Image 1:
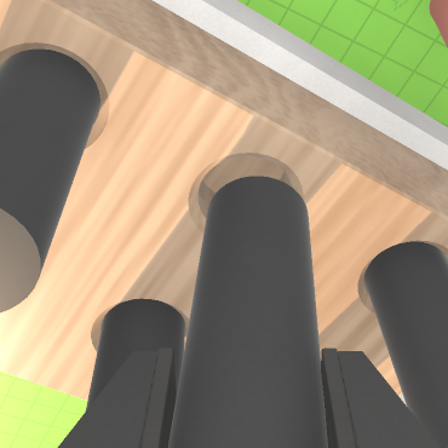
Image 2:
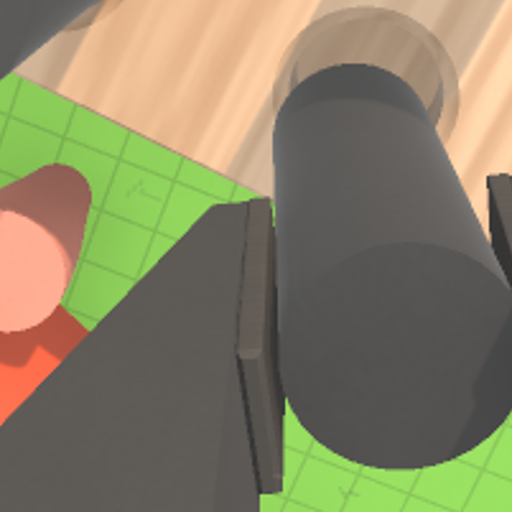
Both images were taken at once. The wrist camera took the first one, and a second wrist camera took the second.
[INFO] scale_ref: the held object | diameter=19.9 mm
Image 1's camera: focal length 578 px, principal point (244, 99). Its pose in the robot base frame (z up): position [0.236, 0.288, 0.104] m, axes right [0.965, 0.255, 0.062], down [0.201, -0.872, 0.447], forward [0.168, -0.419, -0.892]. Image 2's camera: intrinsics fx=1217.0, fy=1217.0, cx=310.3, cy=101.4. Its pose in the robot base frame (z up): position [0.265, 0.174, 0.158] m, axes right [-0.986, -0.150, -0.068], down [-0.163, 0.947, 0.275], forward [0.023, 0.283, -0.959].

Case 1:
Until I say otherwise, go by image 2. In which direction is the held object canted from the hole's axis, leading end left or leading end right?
left
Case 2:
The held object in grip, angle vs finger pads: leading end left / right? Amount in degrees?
3° left
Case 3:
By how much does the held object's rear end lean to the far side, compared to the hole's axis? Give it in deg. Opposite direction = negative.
-1
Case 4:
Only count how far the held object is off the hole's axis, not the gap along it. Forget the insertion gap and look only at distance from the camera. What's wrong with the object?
Too far from the camera.
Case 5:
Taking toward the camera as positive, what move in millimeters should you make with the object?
3.0 mm
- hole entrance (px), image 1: (246, 202)
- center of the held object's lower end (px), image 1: (257, 218)
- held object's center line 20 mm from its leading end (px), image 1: (254, 294)
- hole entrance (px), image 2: (365, 98)
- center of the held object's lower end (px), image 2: (352, 140)
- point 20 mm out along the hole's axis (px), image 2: (361, 146)
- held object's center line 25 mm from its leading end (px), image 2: (369, 212)
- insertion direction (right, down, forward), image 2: [0.07, -0.28, 0.96]
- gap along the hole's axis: 0.91 cm
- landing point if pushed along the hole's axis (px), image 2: (354, 119)
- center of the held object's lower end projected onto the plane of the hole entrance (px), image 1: (254, 191)
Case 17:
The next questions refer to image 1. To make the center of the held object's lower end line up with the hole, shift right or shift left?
left
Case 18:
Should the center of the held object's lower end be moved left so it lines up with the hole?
yes
